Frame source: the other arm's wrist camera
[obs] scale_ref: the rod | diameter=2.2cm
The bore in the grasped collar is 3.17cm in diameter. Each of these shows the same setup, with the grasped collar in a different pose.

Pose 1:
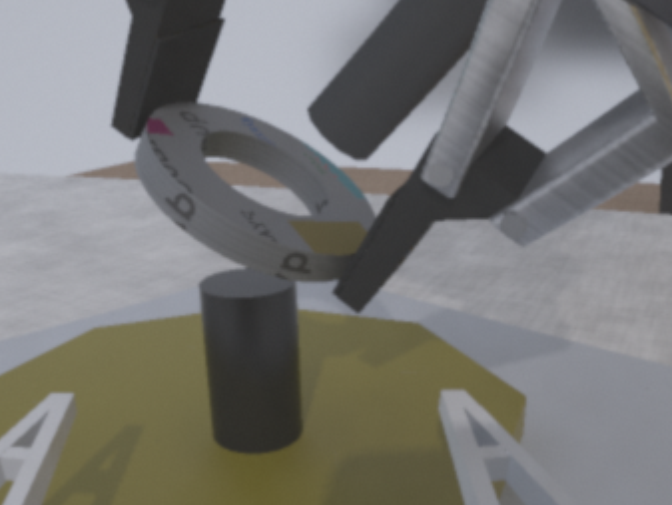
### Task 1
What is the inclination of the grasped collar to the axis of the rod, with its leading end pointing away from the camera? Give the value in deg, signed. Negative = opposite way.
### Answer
+19
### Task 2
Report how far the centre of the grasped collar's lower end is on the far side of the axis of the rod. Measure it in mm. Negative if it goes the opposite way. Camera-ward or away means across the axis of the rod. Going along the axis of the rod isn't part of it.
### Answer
+5.2
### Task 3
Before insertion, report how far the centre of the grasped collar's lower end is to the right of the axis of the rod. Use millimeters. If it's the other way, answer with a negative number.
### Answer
+2.2
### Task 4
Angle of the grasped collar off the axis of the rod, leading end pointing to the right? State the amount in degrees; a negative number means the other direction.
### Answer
-28
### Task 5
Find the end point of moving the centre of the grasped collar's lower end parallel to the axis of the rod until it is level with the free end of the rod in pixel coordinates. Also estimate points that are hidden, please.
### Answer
[256, 274]

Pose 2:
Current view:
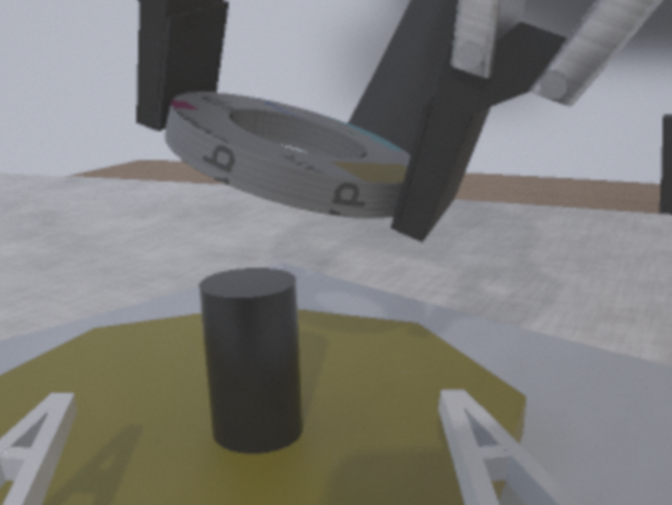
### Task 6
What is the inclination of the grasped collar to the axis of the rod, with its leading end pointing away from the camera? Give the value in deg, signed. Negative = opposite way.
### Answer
+8
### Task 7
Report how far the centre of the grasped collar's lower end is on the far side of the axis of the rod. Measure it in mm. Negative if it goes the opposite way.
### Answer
+3.4
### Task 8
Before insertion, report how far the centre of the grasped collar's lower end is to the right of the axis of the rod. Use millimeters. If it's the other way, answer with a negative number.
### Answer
+10.9
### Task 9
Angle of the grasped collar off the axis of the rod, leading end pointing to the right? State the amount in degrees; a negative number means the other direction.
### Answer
-18
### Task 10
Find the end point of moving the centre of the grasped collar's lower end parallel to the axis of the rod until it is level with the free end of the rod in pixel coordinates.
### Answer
[295, 274]

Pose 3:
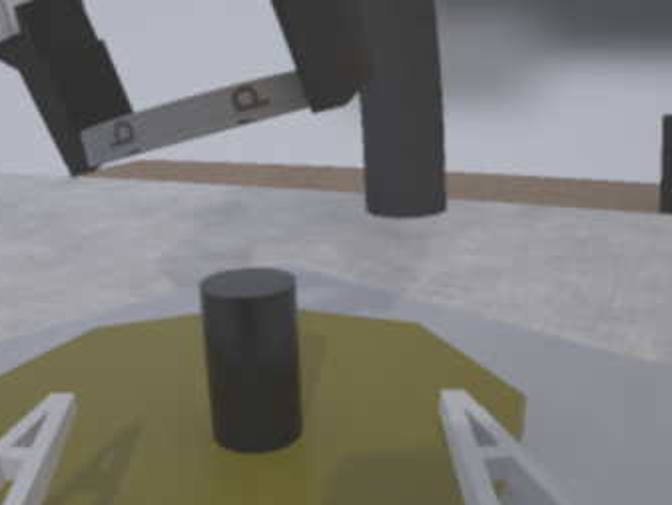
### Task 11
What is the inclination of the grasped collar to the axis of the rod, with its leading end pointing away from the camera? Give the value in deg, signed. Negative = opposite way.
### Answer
-5
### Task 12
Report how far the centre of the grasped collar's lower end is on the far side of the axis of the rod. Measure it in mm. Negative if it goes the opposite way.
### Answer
+3.1
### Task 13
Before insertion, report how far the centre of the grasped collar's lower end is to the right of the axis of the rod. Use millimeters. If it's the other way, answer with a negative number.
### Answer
-4.9
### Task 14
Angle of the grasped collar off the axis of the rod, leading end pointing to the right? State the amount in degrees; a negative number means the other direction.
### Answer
+11
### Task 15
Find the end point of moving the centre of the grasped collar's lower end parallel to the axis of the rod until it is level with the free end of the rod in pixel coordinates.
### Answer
[225, 279]

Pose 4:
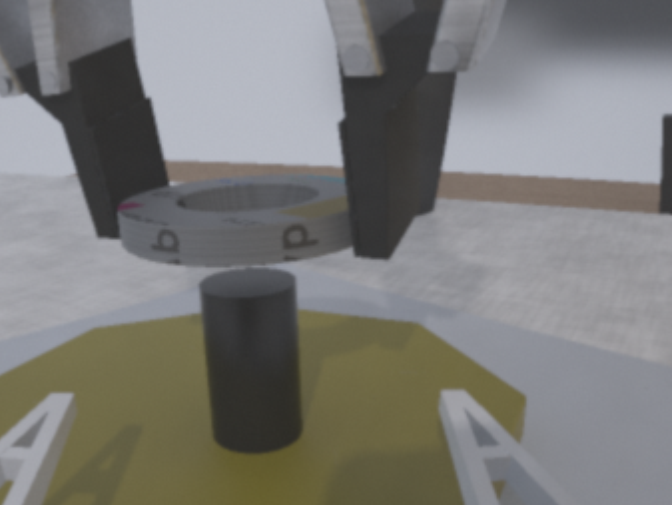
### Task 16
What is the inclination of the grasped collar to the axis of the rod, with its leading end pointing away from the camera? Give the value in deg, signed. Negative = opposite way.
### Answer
0
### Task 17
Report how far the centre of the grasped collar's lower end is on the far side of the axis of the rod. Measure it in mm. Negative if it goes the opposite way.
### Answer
+0.1
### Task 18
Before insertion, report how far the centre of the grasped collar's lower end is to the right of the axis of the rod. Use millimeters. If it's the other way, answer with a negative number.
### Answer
+1.2
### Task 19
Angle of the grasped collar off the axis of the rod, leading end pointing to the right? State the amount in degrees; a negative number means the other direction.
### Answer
0
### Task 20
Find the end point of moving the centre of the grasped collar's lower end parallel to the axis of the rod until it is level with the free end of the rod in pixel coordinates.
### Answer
[252, 281]

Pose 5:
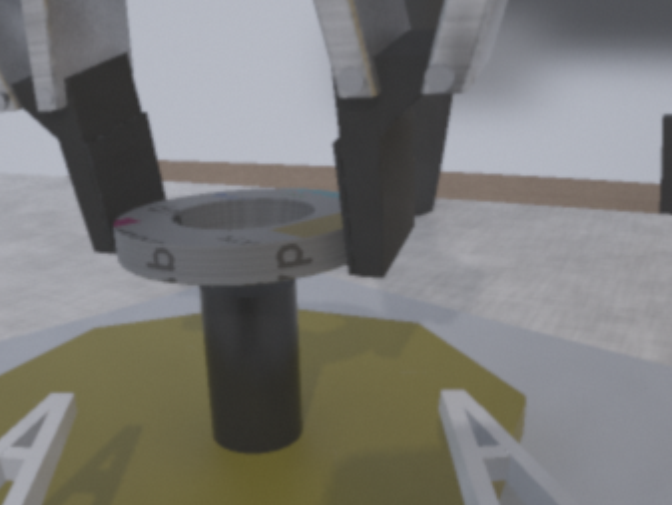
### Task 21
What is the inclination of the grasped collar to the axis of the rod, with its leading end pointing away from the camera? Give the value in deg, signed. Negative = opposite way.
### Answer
0
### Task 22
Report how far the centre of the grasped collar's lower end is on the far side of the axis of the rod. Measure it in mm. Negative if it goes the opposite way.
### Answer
0.0
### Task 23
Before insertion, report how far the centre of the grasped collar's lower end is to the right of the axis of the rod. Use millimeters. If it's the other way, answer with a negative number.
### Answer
0.0
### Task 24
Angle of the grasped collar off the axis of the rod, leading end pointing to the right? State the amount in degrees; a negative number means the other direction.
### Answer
0
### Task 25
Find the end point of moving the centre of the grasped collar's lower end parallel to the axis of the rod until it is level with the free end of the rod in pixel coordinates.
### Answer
[247, 281]

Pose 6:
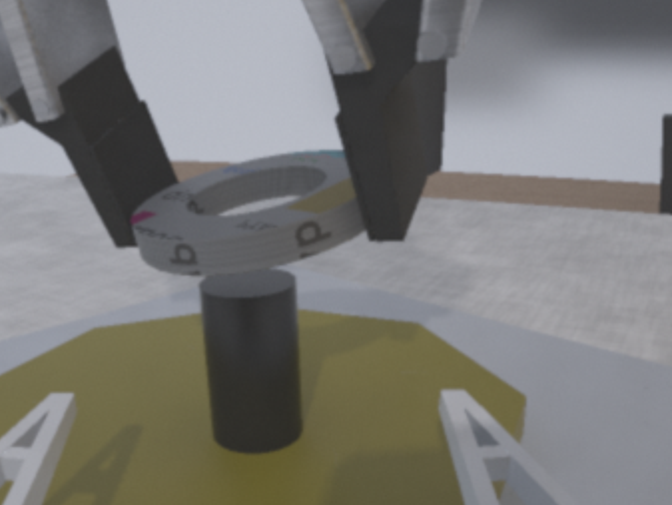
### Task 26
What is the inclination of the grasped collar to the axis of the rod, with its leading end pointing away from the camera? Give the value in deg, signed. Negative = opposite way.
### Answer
+6
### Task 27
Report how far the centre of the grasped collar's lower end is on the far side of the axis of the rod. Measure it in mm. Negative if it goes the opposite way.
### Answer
+2.1
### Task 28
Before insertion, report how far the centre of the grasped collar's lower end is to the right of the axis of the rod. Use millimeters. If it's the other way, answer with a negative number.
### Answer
+4.4
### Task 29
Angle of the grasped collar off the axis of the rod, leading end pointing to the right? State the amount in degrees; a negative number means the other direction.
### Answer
+9
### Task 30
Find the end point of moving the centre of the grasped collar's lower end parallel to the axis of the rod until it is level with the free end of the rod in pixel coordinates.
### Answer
[266, 277]
